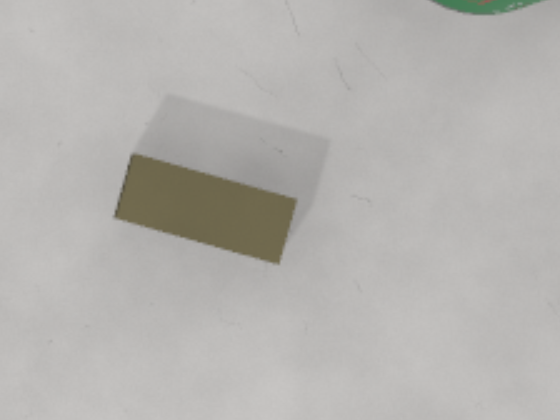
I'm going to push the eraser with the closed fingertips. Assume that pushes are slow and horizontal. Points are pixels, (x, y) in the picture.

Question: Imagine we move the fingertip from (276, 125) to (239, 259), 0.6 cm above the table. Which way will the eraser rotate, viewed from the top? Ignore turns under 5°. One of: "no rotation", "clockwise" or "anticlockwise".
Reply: clockwise
